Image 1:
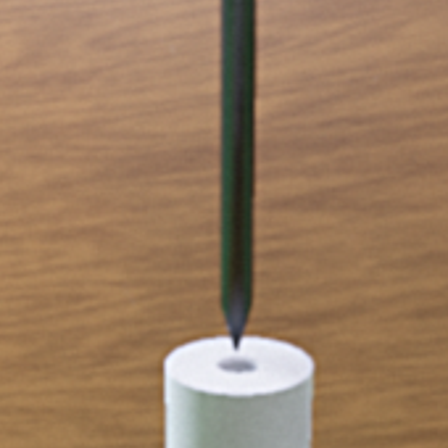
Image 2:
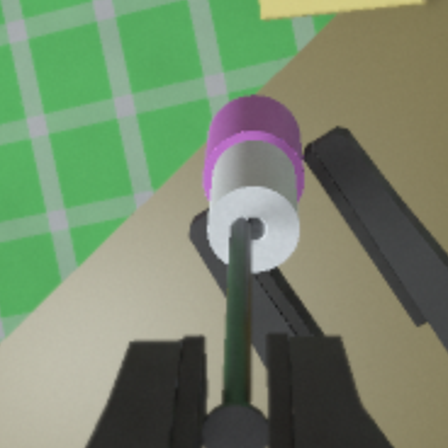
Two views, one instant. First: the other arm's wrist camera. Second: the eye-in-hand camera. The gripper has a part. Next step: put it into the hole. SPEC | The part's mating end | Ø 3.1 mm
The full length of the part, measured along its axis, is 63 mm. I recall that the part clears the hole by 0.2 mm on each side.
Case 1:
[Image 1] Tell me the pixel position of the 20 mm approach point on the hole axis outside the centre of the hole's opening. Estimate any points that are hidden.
(240, 144)
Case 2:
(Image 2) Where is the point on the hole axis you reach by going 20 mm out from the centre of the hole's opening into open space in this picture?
(253, 283)
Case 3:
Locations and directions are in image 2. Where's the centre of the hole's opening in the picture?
(253, 229)
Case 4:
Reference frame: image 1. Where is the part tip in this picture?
(236, 350)
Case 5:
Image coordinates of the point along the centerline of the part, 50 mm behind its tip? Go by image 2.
(237, 375)
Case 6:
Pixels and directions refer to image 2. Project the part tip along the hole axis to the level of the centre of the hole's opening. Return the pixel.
(241, 217)
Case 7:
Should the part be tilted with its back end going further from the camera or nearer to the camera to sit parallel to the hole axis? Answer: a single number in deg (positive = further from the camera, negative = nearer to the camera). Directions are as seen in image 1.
0
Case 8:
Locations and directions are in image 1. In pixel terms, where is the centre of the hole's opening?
(239, 364)
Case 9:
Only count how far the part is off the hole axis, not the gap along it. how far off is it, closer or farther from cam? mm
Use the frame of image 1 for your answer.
farther, 2.7 mm
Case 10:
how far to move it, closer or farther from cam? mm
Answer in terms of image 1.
closer, 2.7 mm
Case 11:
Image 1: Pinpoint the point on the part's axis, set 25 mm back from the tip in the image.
(238, 72)
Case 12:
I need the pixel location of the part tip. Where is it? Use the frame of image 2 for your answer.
(241, 217)
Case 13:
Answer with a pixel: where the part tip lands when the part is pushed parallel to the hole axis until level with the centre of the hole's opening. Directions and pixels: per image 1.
(236, 353)
